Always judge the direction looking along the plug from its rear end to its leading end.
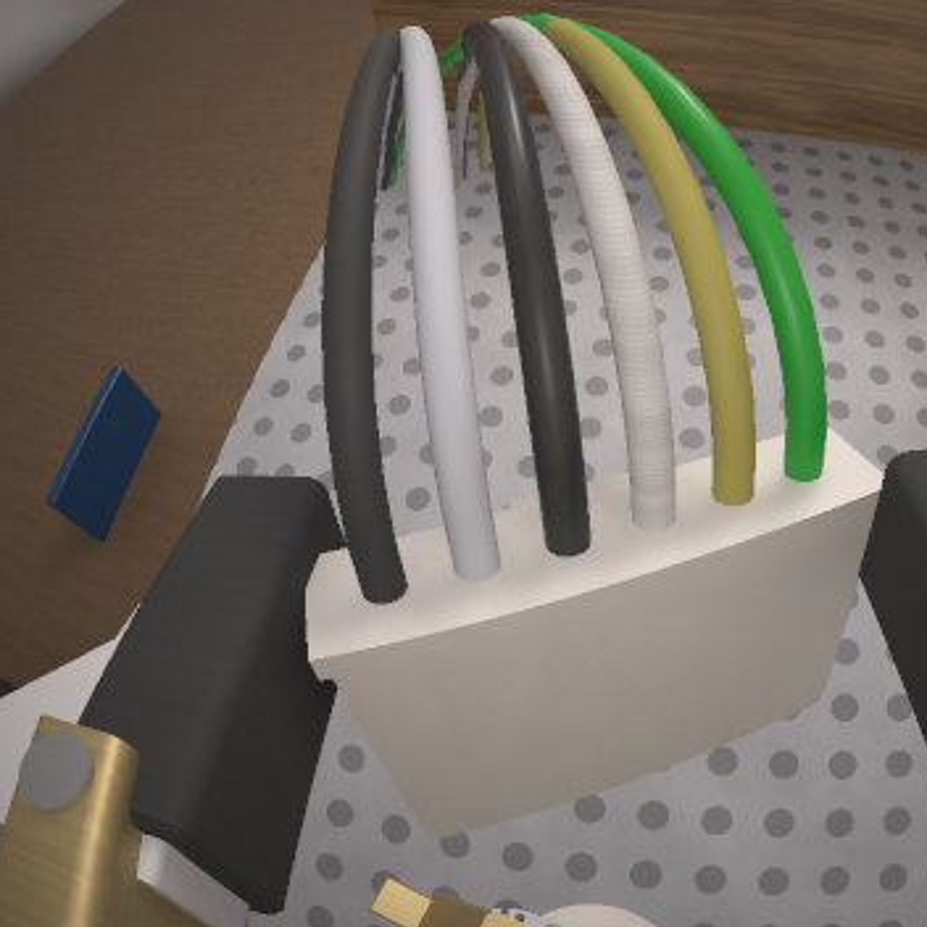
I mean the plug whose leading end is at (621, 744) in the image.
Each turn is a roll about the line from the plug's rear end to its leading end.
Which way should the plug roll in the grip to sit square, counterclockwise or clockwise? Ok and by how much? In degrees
clockwise, 20°

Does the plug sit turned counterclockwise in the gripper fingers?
yes
